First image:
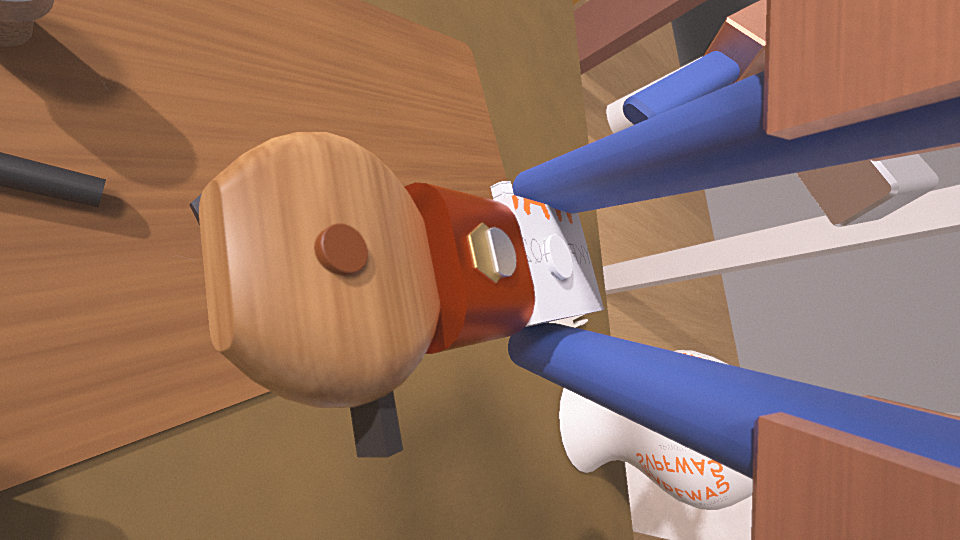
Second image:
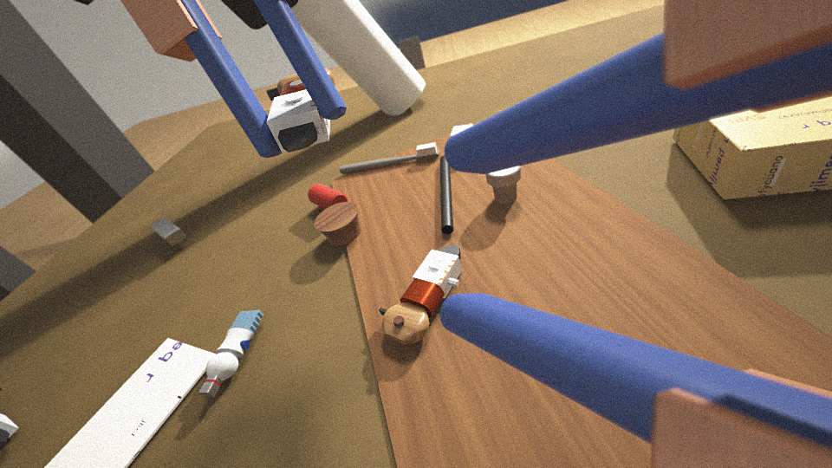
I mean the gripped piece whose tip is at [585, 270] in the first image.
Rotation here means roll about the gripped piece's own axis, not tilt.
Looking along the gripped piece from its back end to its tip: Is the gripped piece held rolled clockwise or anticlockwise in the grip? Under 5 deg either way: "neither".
anticlockwise
